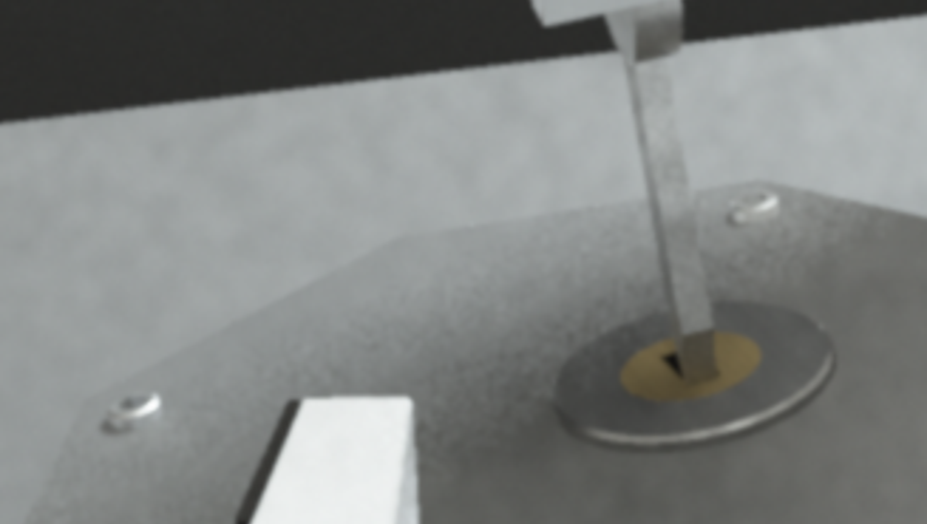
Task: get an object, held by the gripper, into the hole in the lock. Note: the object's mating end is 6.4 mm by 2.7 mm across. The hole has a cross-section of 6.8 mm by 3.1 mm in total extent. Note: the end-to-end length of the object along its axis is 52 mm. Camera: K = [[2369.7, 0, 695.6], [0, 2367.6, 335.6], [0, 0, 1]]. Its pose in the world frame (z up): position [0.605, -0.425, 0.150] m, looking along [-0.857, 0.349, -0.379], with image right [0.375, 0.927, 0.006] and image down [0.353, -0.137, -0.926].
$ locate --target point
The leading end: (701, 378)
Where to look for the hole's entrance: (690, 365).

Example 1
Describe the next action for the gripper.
Twist the object 10° anticlockwise, as seen from its tail end. Move the object 0.7 mm to the left and 3.1 mm further from the camera. Then guide it straight in.
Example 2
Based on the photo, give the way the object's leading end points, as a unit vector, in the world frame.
[-0.04, 0.18, -0.98]
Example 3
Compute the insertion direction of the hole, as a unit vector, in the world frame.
[0.00, 0.19, -0.98]
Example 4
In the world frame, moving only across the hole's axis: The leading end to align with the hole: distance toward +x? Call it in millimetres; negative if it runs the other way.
-3.1
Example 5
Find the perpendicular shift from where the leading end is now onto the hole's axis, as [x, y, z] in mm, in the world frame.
[-3.1, 0.3, 0.1]
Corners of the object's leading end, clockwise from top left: (683, 376), (713, 369), (718, 379), (688, 386)
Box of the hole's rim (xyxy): [660, 346, 721, 385]
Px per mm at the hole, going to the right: 11.5
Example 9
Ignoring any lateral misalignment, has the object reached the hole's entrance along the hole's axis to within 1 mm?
Yes
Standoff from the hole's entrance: 0.2 mm
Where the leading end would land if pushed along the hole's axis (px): (701, 380)
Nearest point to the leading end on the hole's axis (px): (690, 363)
